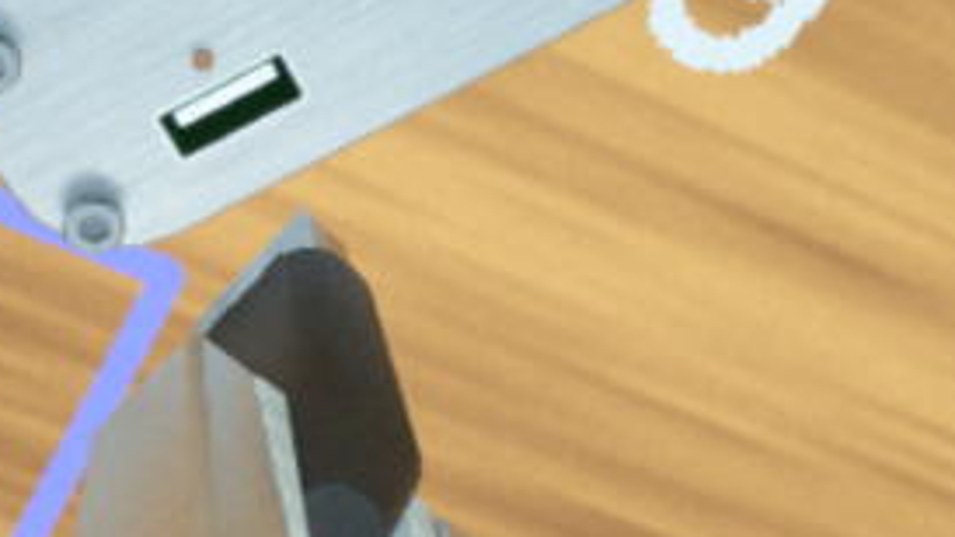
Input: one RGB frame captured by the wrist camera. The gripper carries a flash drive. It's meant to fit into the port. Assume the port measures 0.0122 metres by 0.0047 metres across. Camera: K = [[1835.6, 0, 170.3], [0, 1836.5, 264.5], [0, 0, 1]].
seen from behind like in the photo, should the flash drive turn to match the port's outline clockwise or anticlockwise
clockwise
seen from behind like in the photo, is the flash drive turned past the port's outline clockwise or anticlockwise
anticlockwise
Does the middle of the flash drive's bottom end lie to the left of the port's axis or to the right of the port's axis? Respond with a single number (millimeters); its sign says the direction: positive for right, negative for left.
+1
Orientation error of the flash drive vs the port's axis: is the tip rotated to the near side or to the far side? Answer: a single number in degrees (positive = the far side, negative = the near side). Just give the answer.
+11
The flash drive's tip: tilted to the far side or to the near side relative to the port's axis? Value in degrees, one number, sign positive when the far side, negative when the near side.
+11
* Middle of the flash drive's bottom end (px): [268, 287]
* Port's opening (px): [230, 106]
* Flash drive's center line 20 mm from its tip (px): [280, 383]
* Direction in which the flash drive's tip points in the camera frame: [0.01, -0.29, 0.96]
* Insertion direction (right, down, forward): [-0.03, -0.47, 0.88]
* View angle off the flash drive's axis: 17°
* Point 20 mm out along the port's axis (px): [246, 206]
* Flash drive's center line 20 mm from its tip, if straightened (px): [294, 439]
